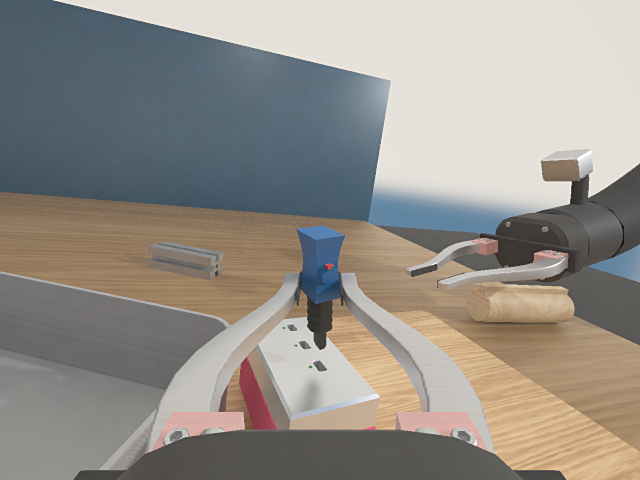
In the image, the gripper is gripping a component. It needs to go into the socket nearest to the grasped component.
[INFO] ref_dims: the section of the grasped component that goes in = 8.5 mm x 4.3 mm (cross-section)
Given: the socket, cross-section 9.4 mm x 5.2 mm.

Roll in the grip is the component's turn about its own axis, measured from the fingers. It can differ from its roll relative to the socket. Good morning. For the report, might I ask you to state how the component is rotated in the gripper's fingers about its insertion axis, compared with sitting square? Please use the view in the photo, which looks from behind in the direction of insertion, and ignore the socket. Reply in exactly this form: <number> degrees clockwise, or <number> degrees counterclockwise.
28 degrees counterclockwise

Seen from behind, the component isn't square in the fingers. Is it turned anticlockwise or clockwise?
anticlockwise

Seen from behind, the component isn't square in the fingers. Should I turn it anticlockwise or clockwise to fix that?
clockwise

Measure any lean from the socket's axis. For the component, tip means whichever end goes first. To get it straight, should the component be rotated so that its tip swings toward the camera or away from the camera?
Toward the camera

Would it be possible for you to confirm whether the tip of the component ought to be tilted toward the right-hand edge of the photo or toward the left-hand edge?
It ought to be tilted toward the left-hand edge.

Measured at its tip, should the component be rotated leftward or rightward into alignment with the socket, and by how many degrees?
Leftward, 7°

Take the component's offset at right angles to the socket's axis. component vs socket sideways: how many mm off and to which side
1.5 mm, left
